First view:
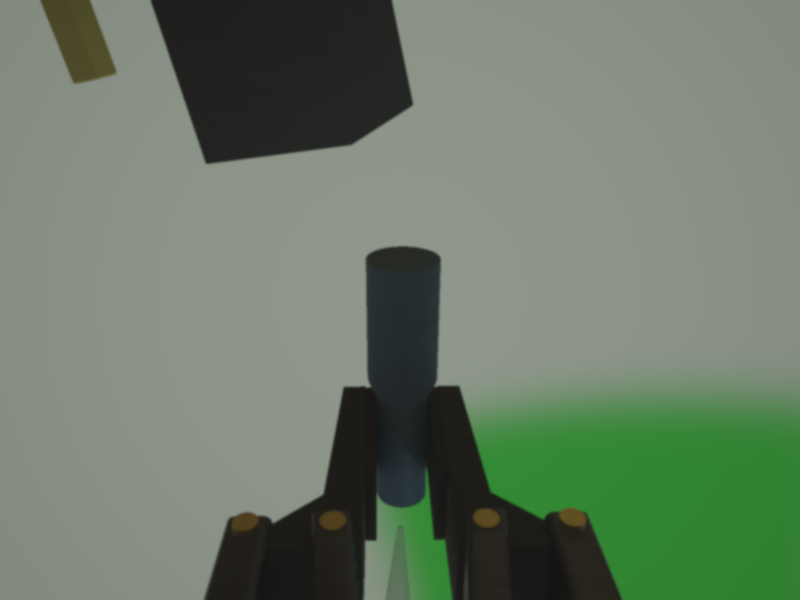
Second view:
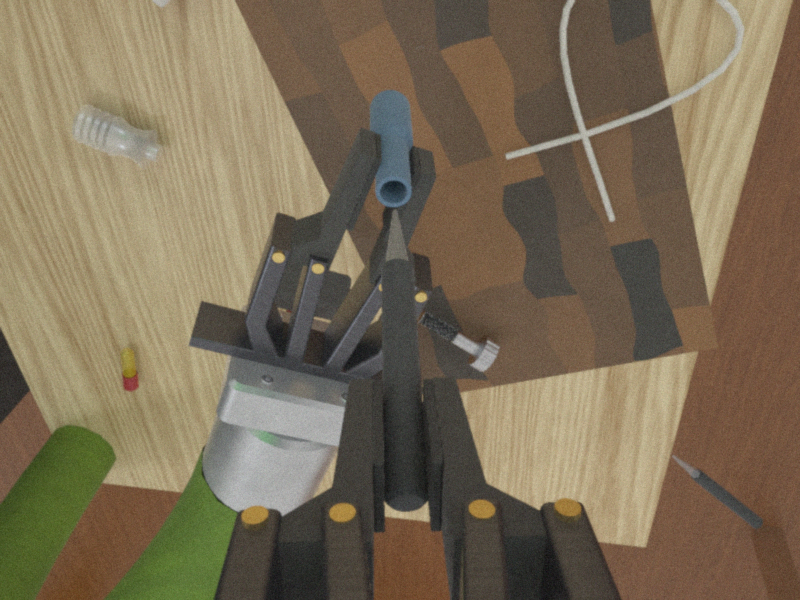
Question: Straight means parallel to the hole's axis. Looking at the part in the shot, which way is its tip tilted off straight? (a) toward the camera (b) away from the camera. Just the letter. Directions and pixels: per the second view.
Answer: a
